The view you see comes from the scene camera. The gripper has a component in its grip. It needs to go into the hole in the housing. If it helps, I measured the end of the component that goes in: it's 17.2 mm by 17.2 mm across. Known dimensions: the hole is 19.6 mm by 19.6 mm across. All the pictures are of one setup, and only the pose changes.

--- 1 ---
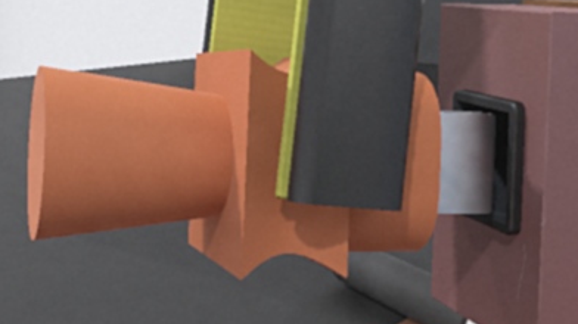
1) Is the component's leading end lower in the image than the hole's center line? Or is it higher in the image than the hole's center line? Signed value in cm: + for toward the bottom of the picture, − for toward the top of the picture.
0.0
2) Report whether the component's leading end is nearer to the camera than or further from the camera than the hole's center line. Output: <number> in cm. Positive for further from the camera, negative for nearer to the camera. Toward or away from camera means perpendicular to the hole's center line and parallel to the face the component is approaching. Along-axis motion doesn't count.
0.0
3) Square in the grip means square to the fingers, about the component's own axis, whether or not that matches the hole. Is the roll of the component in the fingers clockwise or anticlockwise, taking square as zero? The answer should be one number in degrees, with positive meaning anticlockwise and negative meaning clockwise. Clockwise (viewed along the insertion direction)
0.0
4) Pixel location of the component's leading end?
(472, 159)
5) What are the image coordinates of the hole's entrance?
(479, 159)
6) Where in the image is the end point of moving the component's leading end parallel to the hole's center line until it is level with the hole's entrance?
(479, 159)

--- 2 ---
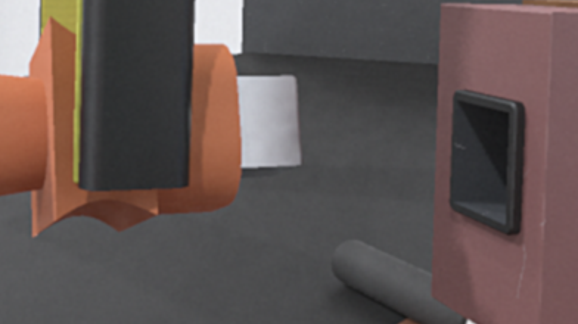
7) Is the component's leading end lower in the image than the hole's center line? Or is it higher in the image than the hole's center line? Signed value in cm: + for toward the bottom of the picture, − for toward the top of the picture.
-0.7
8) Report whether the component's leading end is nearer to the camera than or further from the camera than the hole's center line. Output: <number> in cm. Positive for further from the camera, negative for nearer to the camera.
2.9
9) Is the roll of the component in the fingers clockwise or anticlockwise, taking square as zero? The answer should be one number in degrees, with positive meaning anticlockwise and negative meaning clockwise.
17.7
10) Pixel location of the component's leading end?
(286, 127)
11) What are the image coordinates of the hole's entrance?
(479, 159)
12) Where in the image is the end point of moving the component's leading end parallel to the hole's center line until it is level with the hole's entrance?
(410, 124)

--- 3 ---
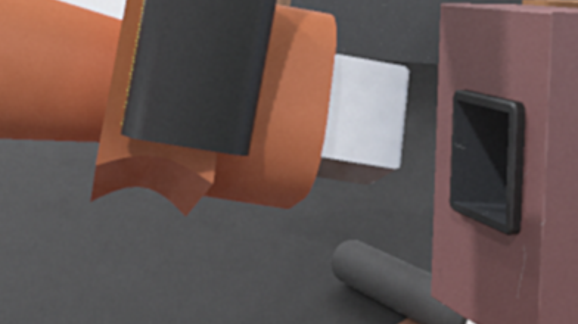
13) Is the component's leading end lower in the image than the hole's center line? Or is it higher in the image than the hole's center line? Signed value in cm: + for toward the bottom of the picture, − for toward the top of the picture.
-0.6
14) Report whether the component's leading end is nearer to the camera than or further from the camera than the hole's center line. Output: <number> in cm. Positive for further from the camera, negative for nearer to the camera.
-0.6
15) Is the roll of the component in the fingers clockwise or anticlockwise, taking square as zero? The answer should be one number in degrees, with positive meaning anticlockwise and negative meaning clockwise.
18.2
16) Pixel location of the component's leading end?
(390, 128)
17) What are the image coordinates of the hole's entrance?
(479, 159)
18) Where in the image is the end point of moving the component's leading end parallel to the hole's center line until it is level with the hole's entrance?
(494, 125)

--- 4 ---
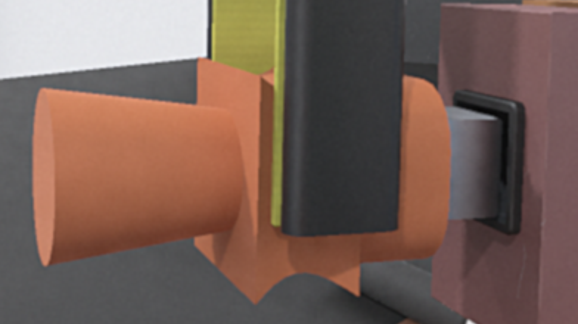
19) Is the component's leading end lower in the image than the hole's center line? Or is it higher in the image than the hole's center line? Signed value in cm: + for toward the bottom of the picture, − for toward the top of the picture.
0.0
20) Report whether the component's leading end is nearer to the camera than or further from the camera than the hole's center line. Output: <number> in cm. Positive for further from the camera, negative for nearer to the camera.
0.0
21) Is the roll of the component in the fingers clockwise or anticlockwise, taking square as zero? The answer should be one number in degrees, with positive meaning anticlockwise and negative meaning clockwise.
0.0
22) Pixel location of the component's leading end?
(477, 159)
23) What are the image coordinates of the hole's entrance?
(479, 159)
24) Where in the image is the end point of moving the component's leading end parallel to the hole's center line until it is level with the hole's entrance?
(479, 159)
